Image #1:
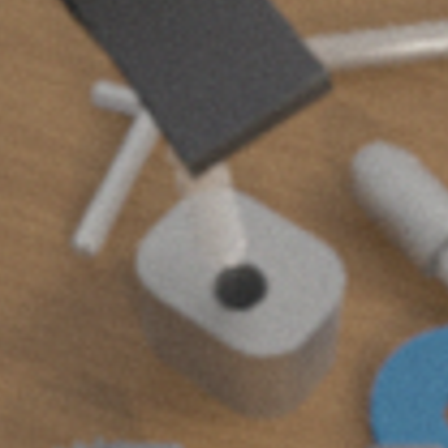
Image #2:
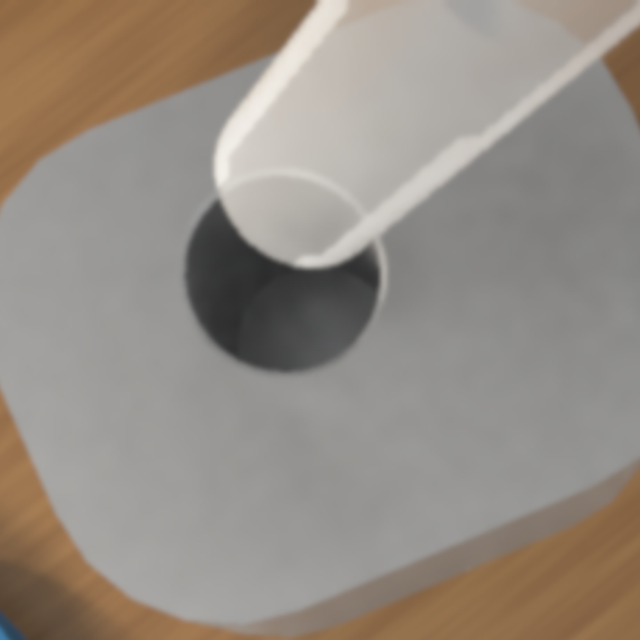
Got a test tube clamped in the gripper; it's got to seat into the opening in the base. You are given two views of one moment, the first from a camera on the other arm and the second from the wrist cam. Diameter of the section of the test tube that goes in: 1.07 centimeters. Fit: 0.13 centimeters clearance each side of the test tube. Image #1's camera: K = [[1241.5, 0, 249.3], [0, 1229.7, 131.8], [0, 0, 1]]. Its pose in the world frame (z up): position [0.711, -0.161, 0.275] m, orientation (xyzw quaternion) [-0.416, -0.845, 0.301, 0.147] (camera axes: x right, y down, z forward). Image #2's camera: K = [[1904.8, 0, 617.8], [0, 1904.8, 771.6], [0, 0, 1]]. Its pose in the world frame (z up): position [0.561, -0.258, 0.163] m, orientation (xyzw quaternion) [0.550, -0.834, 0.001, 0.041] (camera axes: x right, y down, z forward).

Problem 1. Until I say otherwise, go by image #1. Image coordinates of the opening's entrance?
(239, 285)

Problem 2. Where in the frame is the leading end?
(223, 253)

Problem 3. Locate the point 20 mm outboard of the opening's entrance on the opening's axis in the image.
(239, 236)

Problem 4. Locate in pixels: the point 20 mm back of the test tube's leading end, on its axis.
(203, 182)

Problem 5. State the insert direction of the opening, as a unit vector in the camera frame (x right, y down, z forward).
[0.00, 0.63, 0.78]

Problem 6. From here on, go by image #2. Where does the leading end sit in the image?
(299, 182)

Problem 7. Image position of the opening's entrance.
(282, 272)

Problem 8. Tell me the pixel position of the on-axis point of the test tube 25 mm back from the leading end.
(432, 45)

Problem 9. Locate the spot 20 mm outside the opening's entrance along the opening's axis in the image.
(244, 196)

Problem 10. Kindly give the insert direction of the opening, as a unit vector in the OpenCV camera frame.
[-0.07, -0.04, 1.00]

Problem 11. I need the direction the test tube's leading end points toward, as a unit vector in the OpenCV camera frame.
[-0.41, -0.02, 0.91]

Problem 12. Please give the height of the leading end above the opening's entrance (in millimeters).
12.4 mm

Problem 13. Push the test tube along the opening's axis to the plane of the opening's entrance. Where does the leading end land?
(317, 231)

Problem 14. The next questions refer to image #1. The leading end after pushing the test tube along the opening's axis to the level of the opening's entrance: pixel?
(224, 283)

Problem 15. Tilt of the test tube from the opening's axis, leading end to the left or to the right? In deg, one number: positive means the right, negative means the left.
+10.5

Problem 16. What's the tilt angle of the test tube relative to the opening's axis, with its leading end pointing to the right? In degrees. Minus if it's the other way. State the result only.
+10.5

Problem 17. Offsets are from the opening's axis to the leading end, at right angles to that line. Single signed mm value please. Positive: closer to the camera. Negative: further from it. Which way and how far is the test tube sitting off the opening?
-0.8

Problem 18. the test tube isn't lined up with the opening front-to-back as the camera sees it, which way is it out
back, away from the camera

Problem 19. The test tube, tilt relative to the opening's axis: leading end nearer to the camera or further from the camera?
nearer
